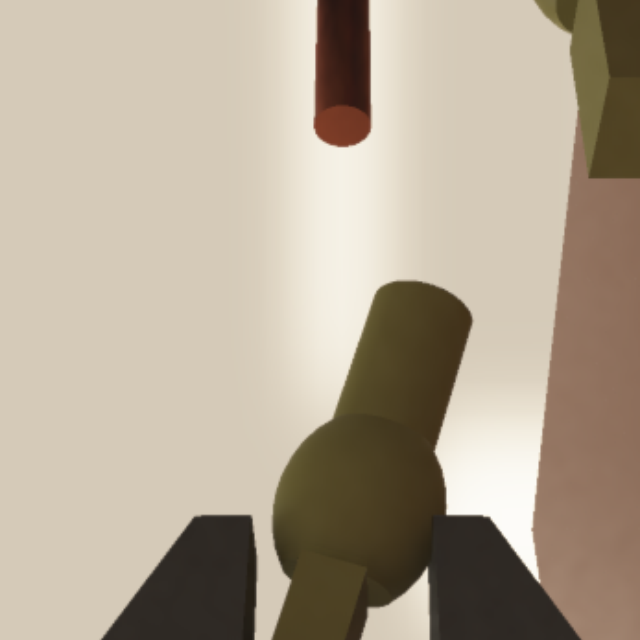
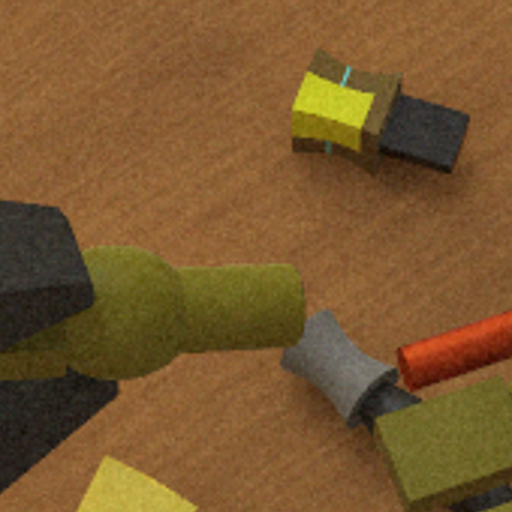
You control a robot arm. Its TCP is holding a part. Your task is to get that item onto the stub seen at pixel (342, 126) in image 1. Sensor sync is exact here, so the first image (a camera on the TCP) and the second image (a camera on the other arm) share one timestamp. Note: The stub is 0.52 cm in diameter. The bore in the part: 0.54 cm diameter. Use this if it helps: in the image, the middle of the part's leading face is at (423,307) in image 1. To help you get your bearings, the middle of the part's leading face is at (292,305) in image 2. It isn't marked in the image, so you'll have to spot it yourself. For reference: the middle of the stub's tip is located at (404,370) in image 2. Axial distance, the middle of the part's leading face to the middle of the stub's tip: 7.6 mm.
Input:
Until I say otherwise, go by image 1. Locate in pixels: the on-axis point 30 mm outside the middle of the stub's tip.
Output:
(340,407)
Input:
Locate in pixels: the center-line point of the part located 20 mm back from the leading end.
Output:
(365,493)
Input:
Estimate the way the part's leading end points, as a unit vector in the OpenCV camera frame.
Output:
[0.29, -0.83, 0.48]
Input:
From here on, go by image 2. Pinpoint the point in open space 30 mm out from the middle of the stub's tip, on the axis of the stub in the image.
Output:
(154,454)
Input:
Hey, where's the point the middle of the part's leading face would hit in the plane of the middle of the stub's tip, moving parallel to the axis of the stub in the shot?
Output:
(351,286)
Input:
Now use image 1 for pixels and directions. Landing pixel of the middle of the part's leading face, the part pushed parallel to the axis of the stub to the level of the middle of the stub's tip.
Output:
(421,247)
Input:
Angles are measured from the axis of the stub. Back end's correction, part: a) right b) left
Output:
a
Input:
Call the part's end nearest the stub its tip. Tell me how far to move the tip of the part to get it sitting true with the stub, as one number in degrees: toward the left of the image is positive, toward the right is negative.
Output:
16.9°
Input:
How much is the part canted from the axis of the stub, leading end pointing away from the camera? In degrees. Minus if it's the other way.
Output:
-6.6
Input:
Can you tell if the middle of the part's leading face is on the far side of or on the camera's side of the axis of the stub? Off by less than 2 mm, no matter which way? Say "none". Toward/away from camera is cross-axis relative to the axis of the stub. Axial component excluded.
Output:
Far side
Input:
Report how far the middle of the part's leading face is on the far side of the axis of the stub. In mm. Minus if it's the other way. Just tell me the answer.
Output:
+16.8
